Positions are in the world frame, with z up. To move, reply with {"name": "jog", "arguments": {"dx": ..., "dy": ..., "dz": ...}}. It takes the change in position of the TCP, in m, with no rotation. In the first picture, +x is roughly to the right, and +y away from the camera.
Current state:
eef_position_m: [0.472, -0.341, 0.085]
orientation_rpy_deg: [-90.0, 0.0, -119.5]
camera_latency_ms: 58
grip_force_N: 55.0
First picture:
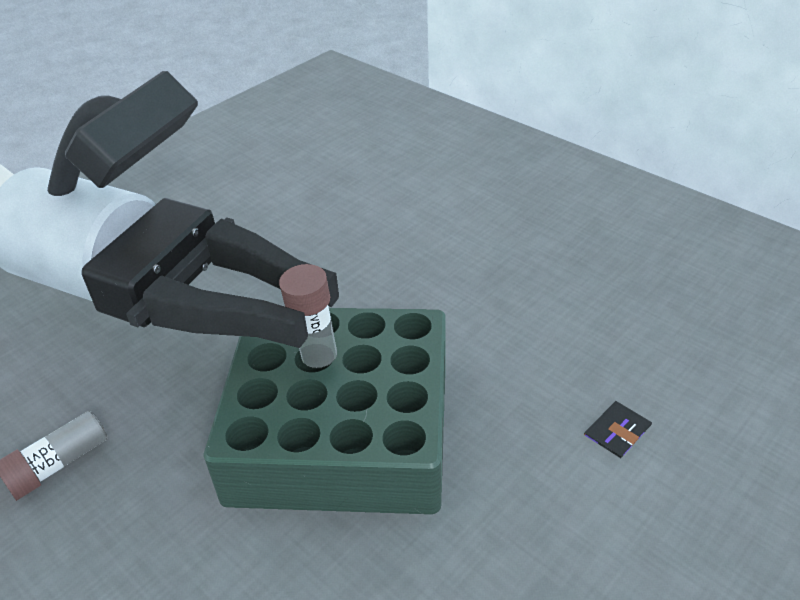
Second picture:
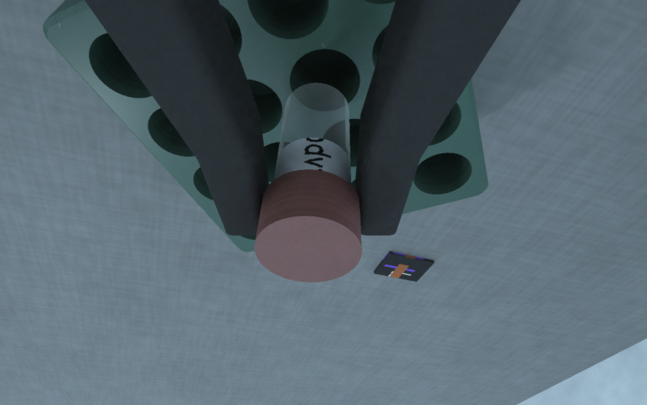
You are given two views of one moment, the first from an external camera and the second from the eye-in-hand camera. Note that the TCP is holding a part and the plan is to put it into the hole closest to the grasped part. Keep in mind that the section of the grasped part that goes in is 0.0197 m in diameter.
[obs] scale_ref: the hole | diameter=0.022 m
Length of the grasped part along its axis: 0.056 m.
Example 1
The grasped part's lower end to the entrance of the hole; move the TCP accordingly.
{"name": "jog", "arguments": {"dx": -0.004, "dy": 0.005, "dz": -0.007}}
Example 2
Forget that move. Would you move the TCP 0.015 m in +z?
{"name": "jog", "arguments": {"dx": 0.000, "dy": 0.000, "dz": 0.015}}
